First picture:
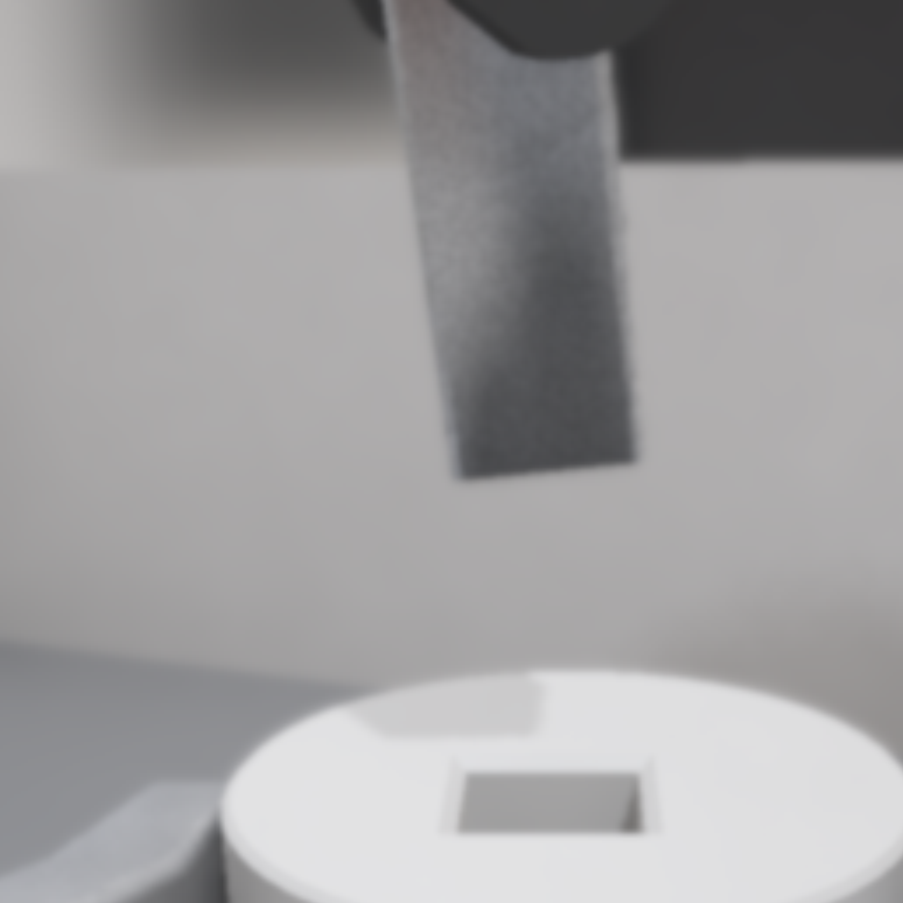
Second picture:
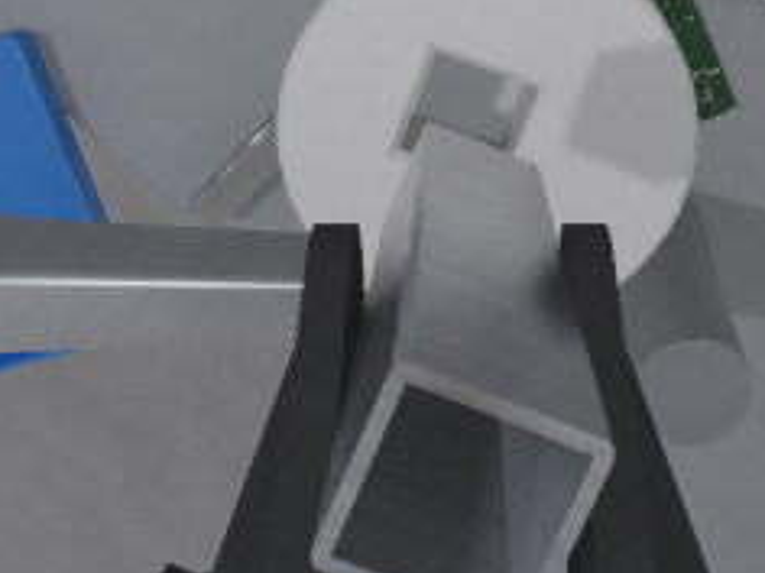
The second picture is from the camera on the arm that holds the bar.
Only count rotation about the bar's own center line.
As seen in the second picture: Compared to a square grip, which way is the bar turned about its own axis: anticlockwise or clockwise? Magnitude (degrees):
23° clockwise
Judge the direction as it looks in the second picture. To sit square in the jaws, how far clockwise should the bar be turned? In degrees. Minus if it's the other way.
-23
